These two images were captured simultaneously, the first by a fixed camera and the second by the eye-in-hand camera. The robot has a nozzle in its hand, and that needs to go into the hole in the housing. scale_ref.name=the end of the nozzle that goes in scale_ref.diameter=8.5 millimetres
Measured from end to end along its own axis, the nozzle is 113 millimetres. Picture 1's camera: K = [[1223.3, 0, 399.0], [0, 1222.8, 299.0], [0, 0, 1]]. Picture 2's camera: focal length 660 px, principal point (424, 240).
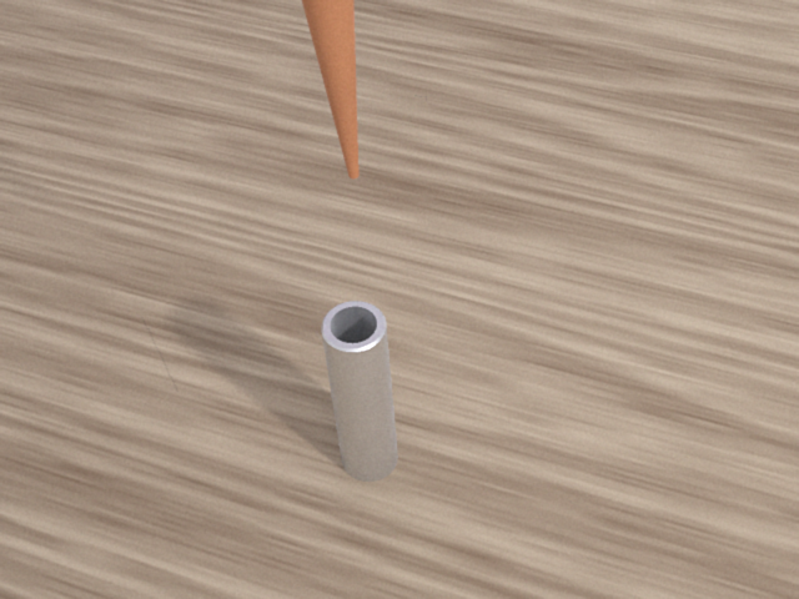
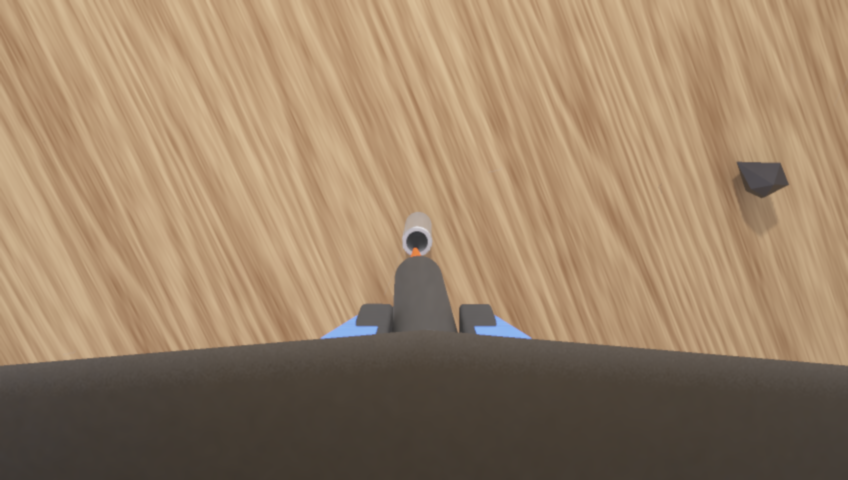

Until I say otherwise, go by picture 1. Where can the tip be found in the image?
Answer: (353, 175)
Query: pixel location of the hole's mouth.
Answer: (353, 324)
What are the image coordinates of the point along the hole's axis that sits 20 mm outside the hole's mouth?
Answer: (345, 256)
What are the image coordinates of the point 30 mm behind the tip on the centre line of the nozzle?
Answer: (332, 31)
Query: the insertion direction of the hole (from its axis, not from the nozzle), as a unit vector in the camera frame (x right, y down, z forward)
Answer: [0.05, 0.64, 0.77]
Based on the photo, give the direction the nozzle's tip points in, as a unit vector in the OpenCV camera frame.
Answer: [0.07, 0.62, 0.78]
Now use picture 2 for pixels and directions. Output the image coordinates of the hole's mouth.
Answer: (417, 241)
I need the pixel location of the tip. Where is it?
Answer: (415, 250)
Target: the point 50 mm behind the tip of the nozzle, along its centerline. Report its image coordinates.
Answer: (419, 284)
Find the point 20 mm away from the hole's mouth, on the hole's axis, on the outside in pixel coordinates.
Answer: (416, 250)
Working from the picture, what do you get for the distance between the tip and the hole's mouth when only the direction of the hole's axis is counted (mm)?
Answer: 43.5 mm
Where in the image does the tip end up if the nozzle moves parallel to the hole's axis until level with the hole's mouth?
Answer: (417, 230)
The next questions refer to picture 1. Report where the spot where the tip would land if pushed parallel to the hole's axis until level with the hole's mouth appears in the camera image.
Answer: (370, 337)
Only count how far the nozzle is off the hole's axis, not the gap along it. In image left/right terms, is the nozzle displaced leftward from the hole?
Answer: No
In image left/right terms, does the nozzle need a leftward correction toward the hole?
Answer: Yes
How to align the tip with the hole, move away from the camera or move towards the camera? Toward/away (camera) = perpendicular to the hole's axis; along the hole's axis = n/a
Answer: away
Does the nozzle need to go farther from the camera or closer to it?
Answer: Farther from the camera, by 3.6 mm.
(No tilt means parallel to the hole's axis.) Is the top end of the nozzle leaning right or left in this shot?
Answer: Left.
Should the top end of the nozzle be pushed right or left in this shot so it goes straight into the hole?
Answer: Right.
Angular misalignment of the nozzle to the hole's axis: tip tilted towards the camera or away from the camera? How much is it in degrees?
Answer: away, 1°
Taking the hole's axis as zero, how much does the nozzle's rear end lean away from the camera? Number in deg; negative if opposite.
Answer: -1
